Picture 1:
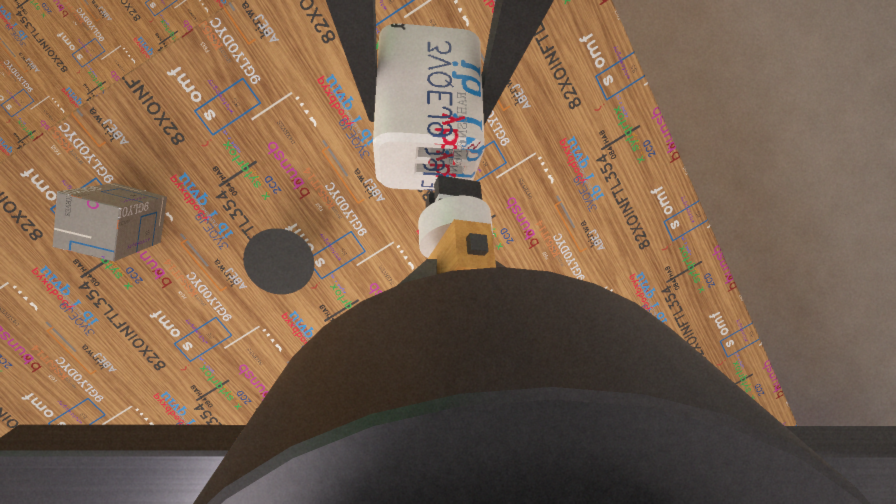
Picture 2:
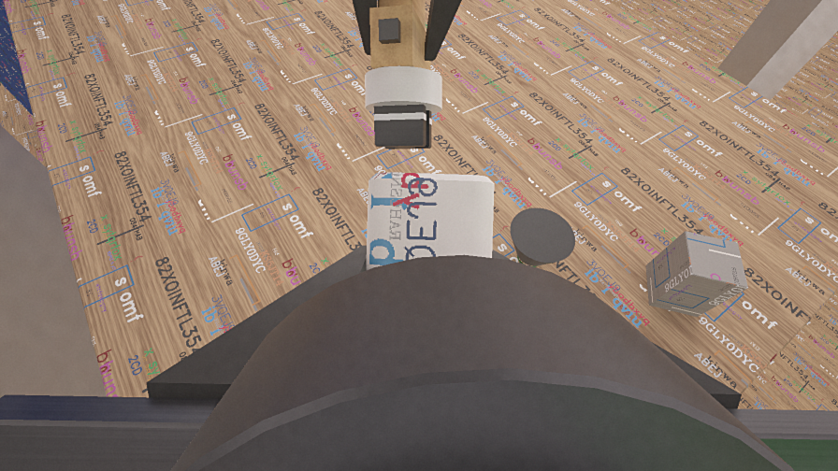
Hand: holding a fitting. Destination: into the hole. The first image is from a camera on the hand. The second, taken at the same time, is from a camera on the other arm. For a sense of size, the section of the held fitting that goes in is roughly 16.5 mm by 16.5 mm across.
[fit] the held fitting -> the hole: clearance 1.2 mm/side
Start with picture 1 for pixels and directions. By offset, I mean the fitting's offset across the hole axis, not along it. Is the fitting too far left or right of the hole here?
right
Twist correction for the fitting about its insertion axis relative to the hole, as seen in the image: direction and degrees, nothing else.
counterclockwise 12.4°
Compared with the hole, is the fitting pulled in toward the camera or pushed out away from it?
Pushed out
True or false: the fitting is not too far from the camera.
False
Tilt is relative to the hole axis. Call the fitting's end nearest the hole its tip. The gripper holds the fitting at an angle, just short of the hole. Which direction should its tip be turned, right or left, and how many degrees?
Right, 3.0 degrees
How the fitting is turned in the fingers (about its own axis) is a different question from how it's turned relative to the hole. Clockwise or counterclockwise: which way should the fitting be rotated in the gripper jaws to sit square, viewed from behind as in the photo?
Counterclockwise
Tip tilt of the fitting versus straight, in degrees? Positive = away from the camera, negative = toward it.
+7.8°
